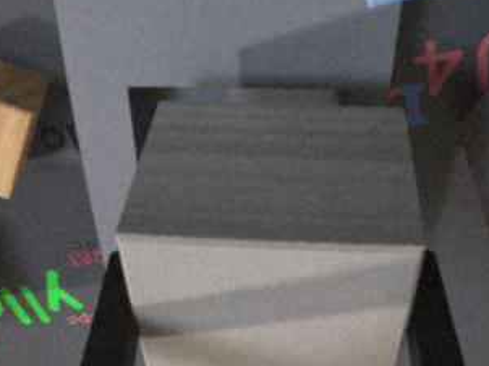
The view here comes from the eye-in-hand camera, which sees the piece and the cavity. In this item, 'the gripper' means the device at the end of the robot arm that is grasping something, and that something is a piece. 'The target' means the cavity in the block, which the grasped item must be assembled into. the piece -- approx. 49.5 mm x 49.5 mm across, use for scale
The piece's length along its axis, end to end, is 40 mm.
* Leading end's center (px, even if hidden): (280, 193)
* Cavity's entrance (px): (241, 174)
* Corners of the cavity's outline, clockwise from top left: (127, 86), (355, 90), (335, 246), (148, 242)
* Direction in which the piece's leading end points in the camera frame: [0.06, -0.62, 0.79]
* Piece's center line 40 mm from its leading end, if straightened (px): (281, 342)
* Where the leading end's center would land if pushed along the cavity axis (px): (279, 157)
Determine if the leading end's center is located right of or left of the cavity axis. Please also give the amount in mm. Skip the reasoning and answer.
Right, 9.2 mm
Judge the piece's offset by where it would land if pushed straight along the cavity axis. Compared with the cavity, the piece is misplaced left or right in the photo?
Right
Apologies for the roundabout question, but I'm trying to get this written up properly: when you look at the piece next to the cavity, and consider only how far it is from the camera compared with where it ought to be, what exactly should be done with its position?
Move it farther from the camera
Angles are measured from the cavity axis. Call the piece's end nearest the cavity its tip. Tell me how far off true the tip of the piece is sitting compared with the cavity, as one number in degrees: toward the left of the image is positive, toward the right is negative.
-3°
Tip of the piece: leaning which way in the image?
Right
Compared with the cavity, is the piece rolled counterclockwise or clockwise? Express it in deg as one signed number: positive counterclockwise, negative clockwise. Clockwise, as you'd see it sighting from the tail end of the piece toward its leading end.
1
